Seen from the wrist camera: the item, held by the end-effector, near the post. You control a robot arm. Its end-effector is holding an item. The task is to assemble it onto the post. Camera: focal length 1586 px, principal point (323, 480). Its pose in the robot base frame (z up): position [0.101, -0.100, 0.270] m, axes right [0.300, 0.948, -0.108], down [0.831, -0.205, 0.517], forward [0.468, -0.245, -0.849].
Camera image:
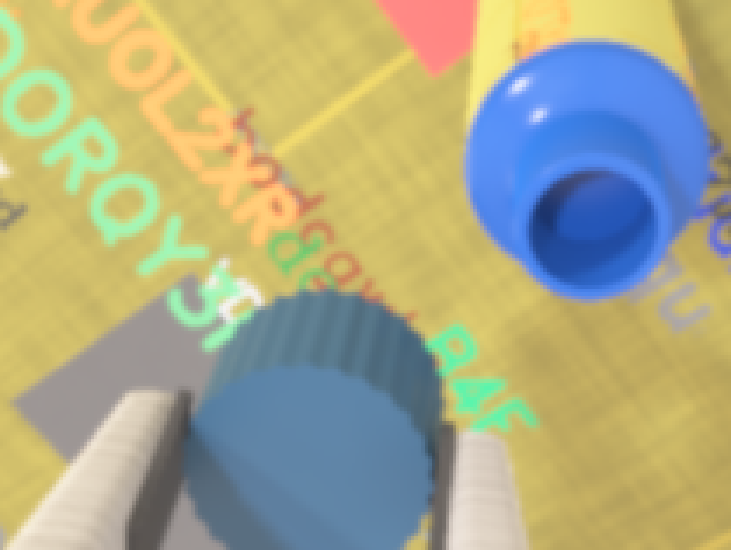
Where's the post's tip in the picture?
(592, 230)
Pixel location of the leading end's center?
(328, 395)
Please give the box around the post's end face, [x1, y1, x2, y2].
[513, 154, 672, 301]
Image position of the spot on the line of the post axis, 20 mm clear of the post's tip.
(599, 309)
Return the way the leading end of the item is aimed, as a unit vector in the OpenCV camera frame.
[0.13, -0.51, 0.85]
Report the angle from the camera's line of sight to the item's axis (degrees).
29
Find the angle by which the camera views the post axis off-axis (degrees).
22
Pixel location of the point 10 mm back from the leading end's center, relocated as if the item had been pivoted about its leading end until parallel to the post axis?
(317, 446)
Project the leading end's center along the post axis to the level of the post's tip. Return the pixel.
(352, 286)
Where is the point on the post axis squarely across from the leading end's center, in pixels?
(602, 334)
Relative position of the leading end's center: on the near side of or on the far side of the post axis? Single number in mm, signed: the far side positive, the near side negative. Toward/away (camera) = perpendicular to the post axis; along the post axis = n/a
8.4
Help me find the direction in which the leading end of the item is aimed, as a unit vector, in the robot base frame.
[0.01, 0.02, -1.00]
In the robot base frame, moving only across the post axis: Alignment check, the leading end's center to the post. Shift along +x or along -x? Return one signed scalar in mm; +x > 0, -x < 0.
0.3
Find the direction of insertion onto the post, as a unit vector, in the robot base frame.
[0.00, 0.00, -1.00]
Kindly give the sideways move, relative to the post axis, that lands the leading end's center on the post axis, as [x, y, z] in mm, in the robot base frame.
[0.3, 26.9, 0.0]
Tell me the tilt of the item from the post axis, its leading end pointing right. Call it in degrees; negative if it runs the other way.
1
